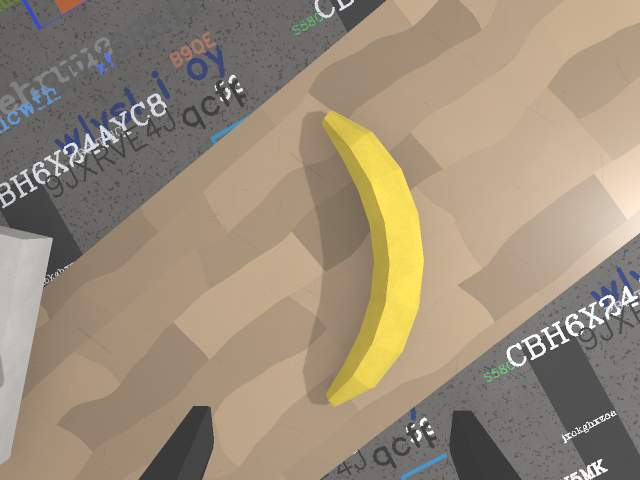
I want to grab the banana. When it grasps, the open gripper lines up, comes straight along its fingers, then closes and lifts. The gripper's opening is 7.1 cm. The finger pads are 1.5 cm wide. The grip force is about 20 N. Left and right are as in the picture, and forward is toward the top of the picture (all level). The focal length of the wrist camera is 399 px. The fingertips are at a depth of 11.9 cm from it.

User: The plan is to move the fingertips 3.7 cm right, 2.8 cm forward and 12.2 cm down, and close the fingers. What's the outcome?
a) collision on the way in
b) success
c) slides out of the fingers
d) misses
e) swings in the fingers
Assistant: b

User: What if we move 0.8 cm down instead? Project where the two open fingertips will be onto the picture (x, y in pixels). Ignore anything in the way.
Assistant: [220, 411] and [444, 415]

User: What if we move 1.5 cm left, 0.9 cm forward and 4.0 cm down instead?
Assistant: [203, 351] and [381, 353]
